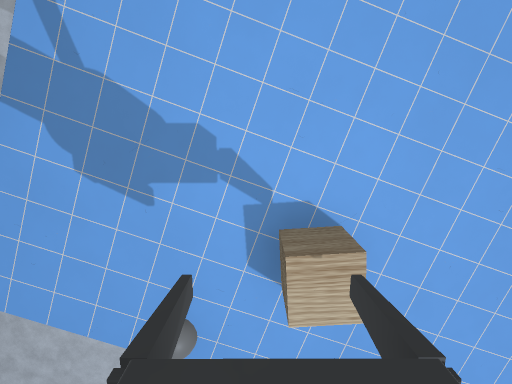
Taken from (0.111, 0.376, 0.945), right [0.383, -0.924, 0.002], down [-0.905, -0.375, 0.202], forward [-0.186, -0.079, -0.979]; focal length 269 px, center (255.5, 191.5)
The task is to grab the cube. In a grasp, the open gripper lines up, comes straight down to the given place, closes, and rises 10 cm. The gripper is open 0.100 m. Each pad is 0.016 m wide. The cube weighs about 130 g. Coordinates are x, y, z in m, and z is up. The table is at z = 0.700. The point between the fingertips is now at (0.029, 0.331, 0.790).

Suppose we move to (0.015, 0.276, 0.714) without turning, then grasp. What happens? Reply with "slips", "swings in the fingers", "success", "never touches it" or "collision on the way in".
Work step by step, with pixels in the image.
Open fingertips: (261, 274) and (368, 274)
Their height above the table: 0.014 m
Way in: clear.
The fingers overlap it by 0.046 m from their tips.
Width at the pads: 0.060 m
Once gripped, the pads press on it head-on.
Weight: about 130 g
Center of mass: (317, 271), 0.011 m horizontally from the middle of where it's gripped
The pads can hold that.
Answer: success
